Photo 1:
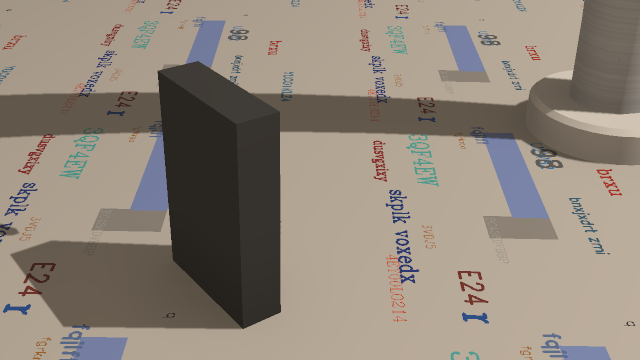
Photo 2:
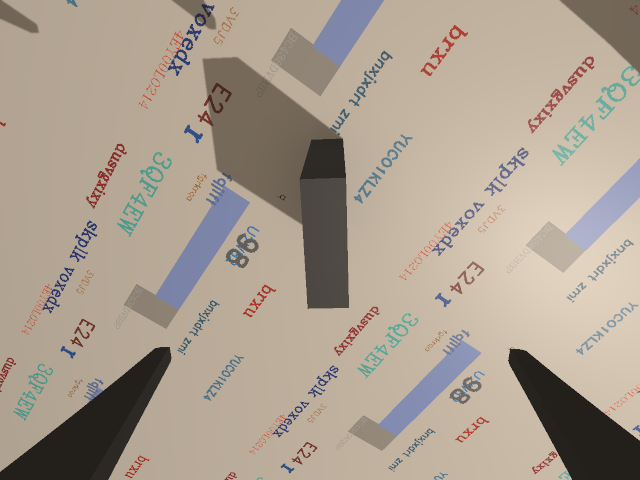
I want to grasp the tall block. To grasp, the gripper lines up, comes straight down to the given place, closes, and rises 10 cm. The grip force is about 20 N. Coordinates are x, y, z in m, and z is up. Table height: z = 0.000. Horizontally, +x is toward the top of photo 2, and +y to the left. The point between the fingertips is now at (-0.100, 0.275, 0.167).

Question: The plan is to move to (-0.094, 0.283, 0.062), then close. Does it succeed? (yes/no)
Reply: yes
